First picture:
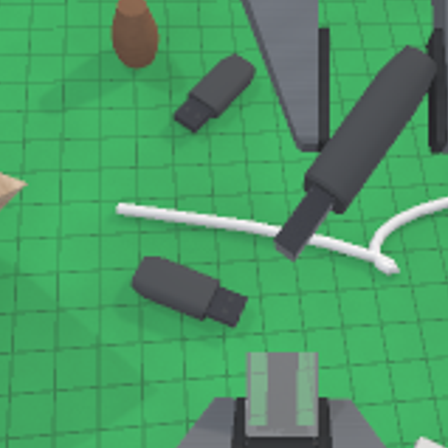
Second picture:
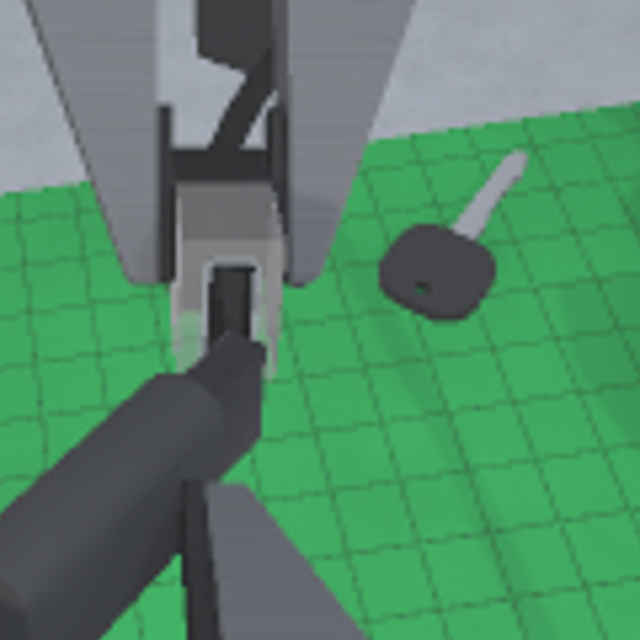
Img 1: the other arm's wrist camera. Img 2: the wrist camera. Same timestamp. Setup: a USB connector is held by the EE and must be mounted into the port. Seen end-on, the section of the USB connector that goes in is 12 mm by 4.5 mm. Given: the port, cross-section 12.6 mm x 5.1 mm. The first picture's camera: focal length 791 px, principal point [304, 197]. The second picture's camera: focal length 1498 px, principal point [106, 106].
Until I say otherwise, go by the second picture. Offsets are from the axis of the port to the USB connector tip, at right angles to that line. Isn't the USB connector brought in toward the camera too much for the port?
Yes
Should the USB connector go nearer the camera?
No
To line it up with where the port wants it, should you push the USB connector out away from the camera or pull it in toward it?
Push out
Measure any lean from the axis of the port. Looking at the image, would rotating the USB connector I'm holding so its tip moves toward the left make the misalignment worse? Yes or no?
No
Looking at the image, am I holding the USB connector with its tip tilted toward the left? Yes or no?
No
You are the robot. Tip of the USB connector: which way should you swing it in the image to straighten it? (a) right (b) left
b
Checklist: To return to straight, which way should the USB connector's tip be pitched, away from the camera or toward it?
The tip should be pitched 7° toward the camera.
